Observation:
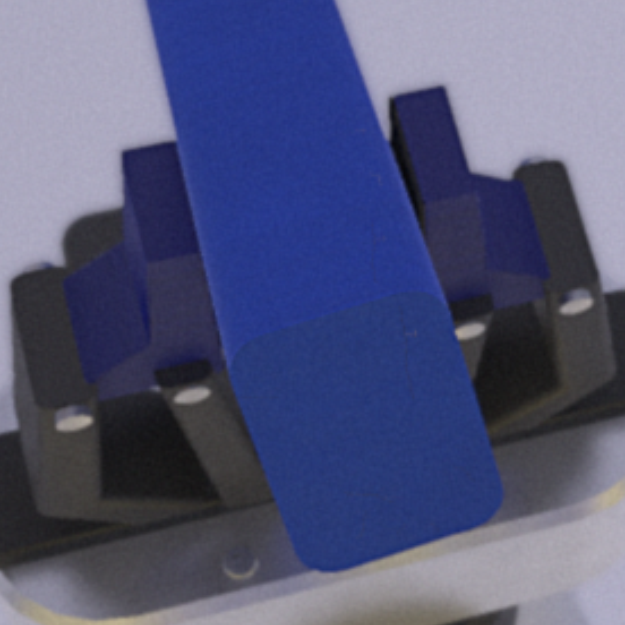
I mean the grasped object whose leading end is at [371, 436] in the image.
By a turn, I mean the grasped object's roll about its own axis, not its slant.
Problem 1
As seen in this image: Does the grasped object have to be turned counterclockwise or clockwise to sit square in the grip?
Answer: clockwise
